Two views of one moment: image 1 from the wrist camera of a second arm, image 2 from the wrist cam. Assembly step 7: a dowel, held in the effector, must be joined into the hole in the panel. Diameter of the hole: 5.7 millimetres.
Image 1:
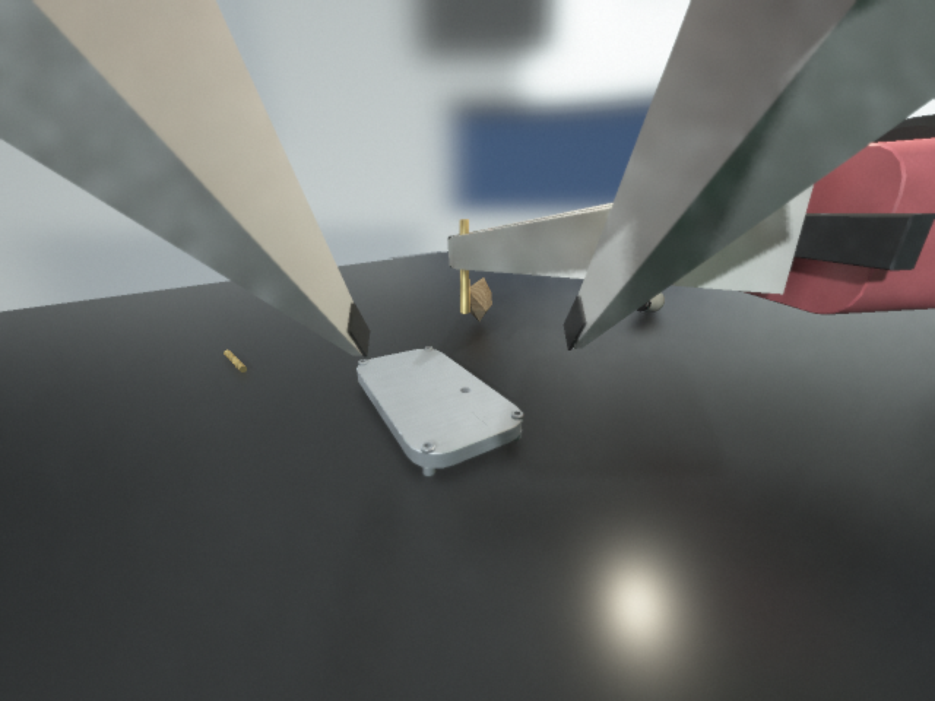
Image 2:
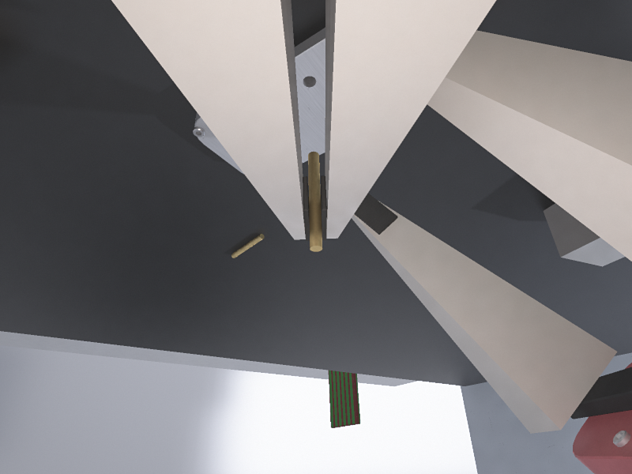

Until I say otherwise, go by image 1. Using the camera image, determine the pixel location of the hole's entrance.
(465, 390)

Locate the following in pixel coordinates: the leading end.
(464, 312)

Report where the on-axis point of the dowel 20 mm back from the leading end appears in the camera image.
(464, 267)

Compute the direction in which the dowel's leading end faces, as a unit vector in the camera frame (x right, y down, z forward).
[0.00, 0.93, 0.37]

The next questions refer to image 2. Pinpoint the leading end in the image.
(313, 155)

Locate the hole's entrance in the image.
(309, 81)

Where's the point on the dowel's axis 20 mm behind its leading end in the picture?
(314, 199)

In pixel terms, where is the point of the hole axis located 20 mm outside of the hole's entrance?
(310, 115)

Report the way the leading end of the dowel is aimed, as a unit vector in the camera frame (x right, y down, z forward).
[-0.02, -0.87, 0.50]

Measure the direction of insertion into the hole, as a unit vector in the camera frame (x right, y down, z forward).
[-0.03, -0.86, 0.50]

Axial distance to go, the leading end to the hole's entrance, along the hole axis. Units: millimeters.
40.5 mm

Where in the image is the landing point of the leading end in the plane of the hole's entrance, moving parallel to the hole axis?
(311, 82)

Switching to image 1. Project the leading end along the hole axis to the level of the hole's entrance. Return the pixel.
(465, 390)

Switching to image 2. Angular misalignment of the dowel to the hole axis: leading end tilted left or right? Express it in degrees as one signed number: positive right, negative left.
0

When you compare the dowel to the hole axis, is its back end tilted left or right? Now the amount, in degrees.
0°
